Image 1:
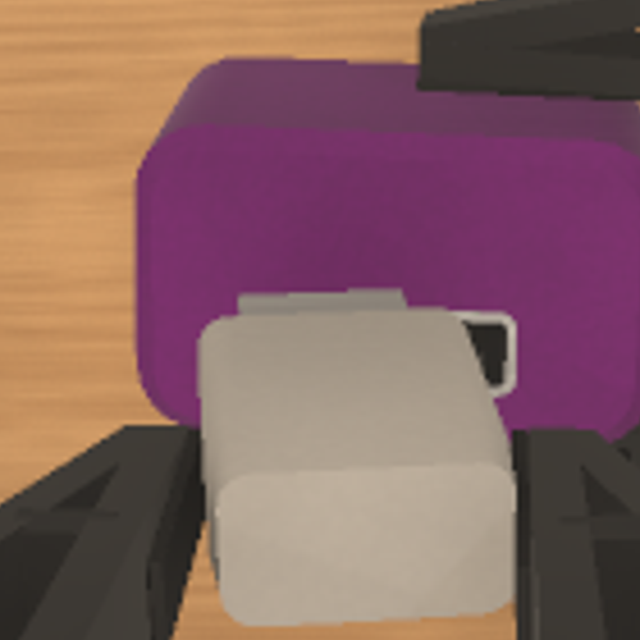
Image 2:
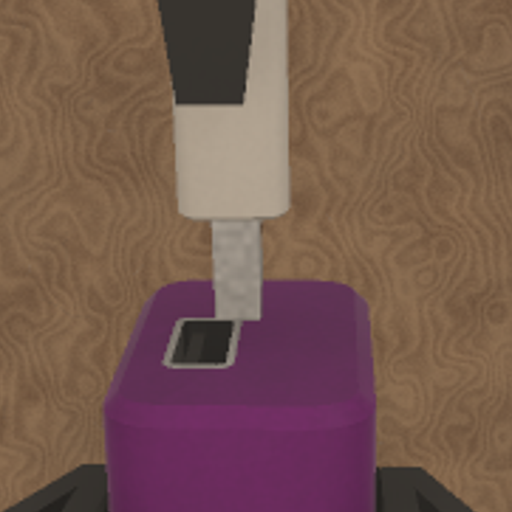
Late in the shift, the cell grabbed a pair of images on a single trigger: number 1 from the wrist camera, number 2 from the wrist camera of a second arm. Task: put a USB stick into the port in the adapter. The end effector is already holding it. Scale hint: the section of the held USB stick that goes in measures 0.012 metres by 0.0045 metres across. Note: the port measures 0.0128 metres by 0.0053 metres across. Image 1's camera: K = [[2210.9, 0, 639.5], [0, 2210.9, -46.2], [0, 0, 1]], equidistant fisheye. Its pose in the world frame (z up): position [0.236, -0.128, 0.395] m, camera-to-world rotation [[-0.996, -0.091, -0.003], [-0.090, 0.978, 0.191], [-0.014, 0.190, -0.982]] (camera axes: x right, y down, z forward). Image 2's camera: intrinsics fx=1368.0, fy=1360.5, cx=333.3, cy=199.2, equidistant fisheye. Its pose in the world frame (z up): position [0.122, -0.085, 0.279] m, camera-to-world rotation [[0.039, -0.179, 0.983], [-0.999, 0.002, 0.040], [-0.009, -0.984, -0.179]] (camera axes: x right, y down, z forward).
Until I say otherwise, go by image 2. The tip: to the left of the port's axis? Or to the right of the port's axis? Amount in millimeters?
Right, 3.8 mm

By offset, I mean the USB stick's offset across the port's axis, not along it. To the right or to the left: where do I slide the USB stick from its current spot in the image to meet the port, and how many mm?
To the left, 3.8 mm
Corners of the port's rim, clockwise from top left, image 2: [183, 320], [234, 320], [225, 365], [169, 365]
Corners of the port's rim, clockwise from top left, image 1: [336, 315], [507, 322], [505, 387], [335, 380]
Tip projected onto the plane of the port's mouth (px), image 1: [324, 308]
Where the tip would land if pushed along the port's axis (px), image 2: [240, 317]
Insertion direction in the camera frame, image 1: [-0.05, -0.18, 0.98]
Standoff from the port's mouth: 2.6 mm
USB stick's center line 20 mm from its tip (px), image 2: [233, 109]
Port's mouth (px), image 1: [421, 351]

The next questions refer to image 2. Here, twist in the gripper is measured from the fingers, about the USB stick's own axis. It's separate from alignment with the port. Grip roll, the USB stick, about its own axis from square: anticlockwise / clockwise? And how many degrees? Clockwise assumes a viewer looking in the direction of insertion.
0°
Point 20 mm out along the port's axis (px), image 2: [198, 141]
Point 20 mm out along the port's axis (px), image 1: [408, 459]
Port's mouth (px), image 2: [203, 342]
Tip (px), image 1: [321, 320]
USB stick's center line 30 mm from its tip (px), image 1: [356, 492]

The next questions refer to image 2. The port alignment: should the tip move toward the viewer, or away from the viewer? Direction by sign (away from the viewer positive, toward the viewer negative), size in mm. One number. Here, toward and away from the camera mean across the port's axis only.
-7.0

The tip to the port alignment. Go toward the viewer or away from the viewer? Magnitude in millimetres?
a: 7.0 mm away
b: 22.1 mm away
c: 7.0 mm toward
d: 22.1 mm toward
c
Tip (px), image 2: [240, 294]

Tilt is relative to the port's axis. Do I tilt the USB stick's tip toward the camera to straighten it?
Yes.

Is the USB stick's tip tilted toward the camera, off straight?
No.
